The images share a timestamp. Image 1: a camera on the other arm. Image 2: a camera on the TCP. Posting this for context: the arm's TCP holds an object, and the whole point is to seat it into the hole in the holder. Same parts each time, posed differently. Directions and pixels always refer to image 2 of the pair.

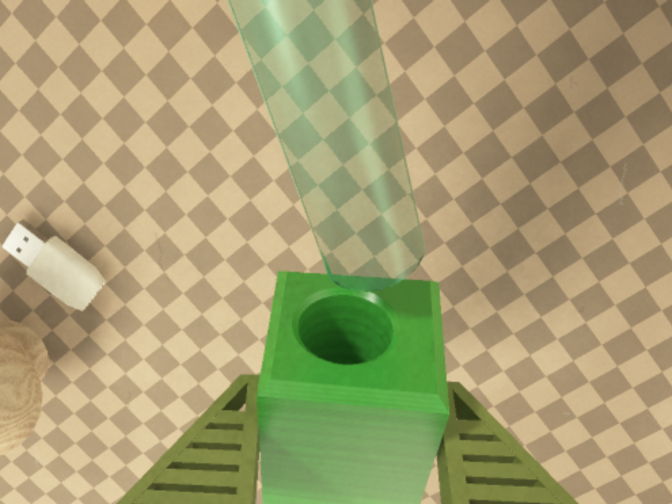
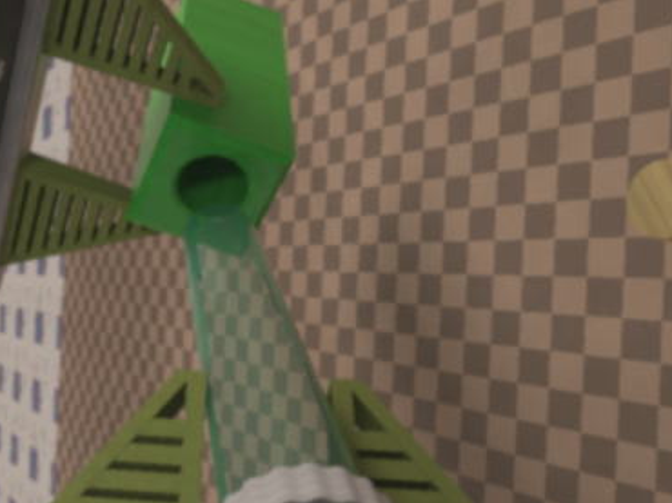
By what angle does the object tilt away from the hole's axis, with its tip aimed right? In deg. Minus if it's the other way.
-5
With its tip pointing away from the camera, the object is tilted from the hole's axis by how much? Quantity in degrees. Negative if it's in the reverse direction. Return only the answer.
17
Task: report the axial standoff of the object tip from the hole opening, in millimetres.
12 mm

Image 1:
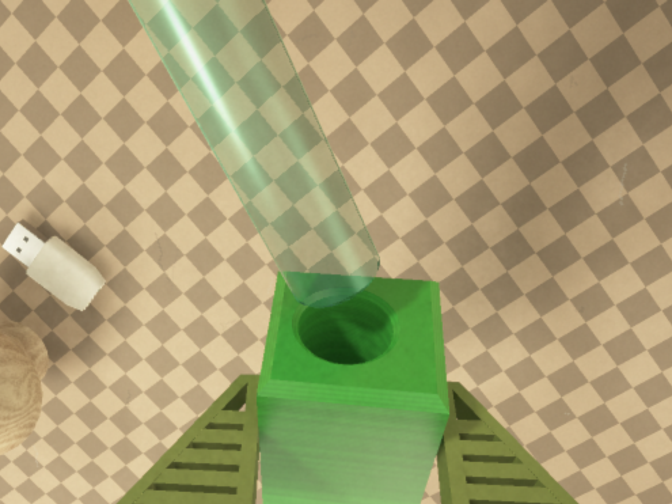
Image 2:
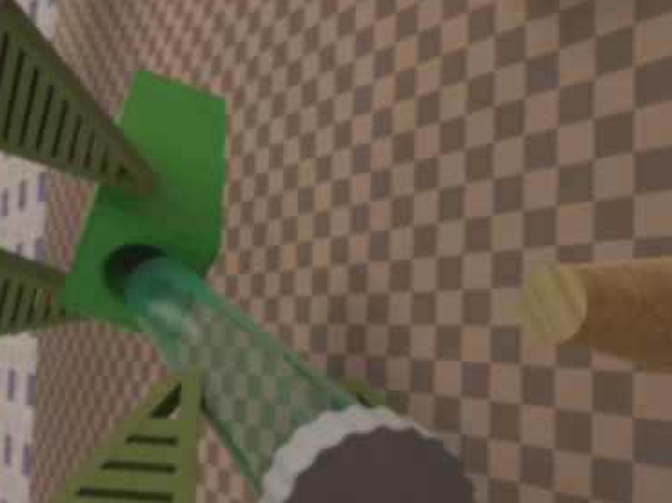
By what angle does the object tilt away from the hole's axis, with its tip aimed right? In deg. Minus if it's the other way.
-12
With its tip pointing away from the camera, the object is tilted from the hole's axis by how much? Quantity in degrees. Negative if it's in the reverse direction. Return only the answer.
25
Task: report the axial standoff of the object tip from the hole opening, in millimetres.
6 mm
